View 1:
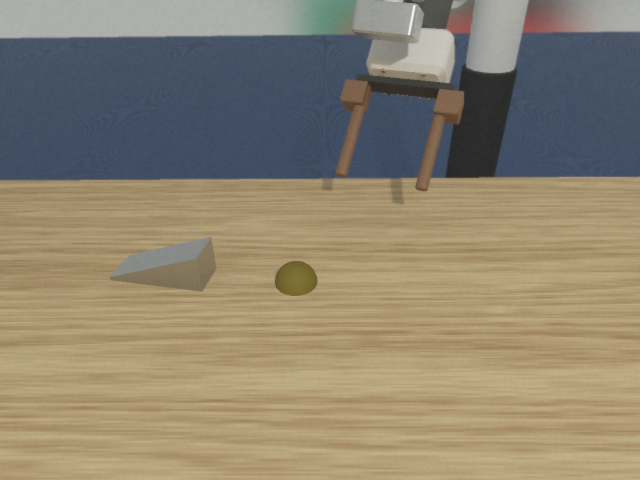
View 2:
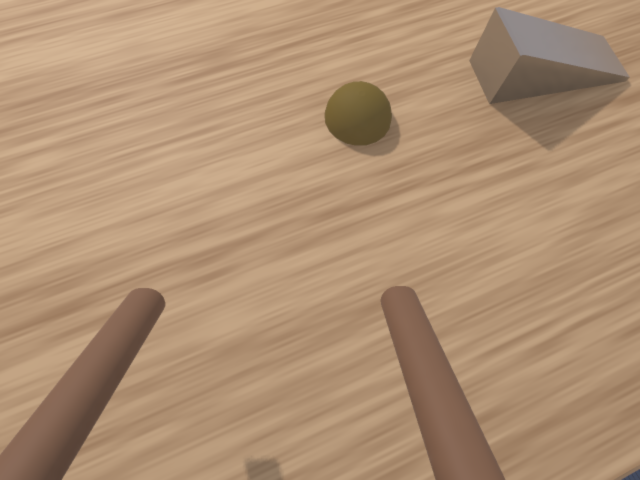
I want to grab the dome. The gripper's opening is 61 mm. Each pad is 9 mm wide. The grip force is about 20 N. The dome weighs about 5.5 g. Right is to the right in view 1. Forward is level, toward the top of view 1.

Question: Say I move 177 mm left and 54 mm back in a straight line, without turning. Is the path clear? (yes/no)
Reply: yes
